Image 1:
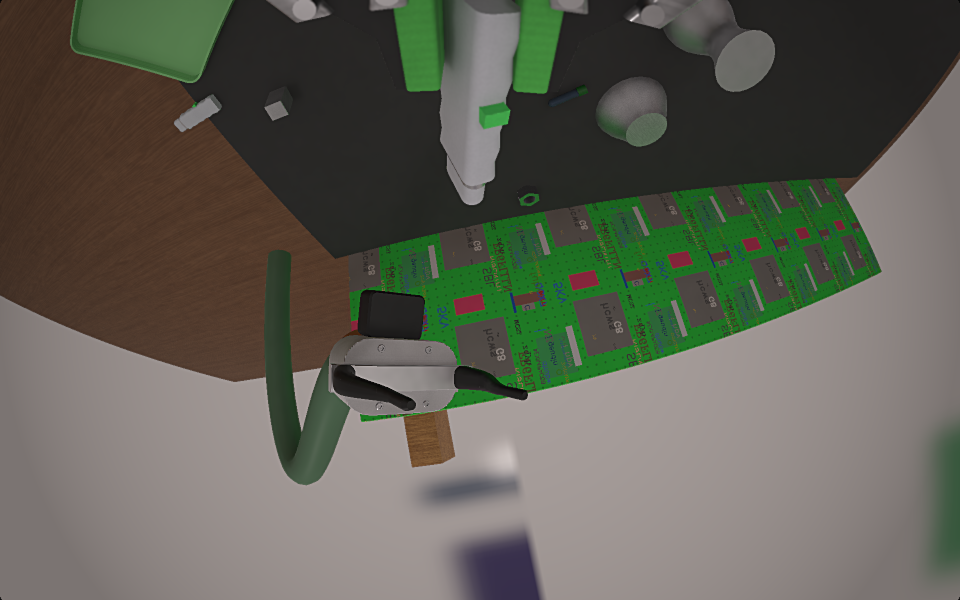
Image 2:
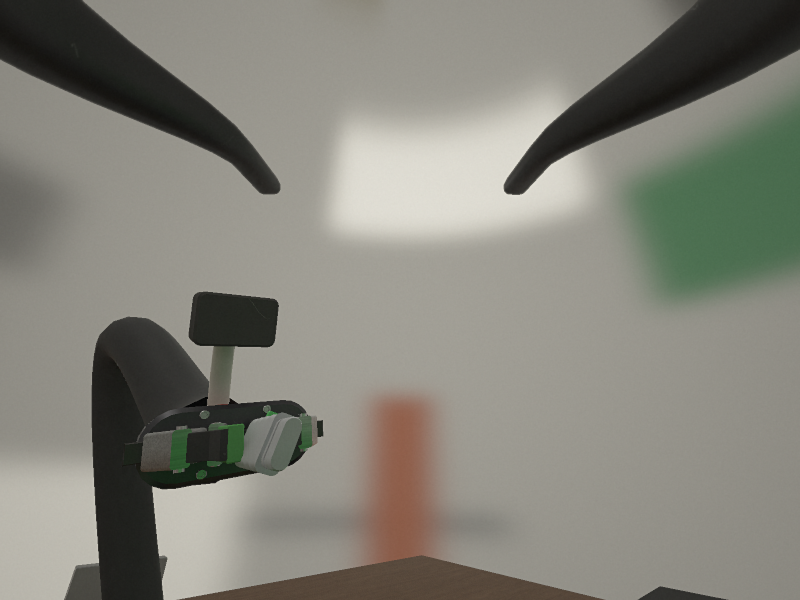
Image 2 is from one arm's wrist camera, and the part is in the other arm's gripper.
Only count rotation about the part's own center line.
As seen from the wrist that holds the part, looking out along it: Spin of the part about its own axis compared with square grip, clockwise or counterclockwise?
Counterclockwise
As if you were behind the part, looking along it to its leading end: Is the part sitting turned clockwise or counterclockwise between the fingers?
Counterclockwise
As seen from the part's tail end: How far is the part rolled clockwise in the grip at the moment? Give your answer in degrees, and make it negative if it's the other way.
-25
